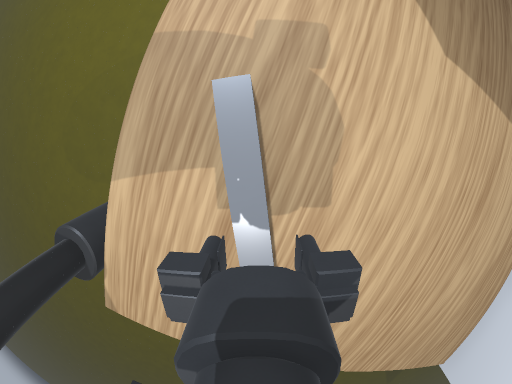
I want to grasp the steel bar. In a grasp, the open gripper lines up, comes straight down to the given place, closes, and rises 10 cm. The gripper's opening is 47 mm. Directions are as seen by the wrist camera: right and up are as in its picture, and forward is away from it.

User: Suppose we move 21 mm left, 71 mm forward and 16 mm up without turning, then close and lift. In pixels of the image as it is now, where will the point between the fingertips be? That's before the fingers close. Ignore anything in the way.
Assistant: (237, 216)

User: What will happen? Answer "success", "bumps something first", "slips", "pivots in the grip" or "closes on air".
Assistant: bumps something first

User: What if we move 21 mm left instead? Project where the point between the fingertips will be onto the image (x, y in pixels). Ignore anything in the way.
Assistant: (229, 250)

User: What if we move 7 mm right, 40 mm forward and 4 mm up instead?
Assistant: (267, 234)

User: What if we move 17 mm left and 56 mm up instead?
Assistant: (234, 168)

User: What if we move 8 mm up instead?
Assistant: (260, 239)

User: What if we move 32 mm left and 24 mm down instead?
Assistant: (214, 283)

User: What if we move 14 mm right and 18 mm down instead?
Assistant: (281, 275)

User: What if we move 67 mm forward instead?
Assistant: (259, 233)

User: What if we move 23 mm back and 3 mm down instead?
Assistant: (261, 266)
